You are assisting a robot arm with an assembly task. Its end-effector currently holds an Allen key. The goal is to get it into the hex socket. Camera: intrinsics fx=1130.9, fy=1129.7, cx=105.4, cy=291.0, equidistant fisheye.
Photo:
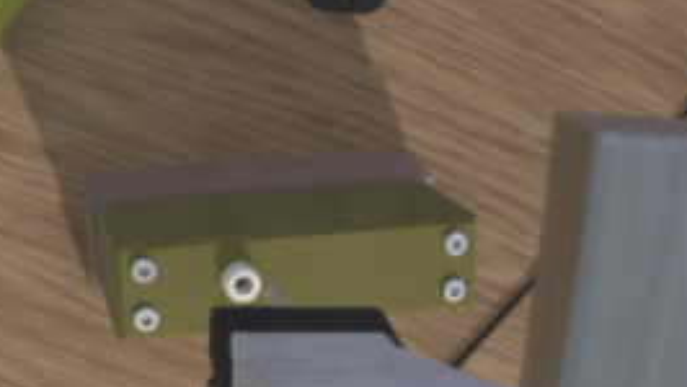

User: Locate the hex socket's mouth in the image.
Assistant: (243, 285)
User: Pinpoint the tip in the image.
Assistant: (274, 292)
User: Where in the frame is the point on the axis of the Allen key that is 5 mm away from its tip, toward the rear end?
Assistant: (278, 301)
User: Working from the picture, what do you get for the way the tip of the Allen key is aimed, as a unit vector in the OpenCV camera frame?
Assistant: [0.00, -0.34, 0.94]
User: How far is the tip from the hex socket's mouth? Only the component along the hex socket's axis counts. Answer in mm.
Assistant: 8.1 mm
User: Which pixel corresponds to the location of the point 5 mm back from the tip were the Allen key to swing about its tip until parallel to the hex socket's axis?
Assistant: (281, 300)
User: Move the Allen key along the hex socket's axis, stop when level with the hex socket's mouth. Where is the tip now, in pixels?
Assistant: (264, 278)
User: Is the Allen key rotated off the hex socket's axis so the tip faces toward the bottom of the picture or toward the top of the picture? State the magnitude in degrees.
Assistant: 1.5° up
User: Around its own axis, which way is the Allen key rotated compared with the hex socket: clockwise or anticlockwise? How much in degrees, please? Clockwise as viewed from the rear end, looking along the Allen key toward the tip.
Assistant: Unclear from this view: somewhere between 15.0° clockwise and 18.0° anticlockwise. A closer look or another angle would help.
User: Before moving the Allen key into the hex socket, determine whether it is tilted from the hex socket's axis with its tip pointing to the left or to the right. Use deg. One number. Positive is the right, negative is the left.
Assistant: +5.8
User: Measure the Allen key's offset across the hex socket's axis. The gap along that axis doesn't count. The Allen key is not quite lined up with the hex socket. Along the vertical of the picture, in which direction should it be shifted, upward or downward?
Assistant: Downward
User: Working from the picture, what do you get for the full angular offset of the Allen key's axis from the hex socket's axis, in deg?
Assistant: 6.0
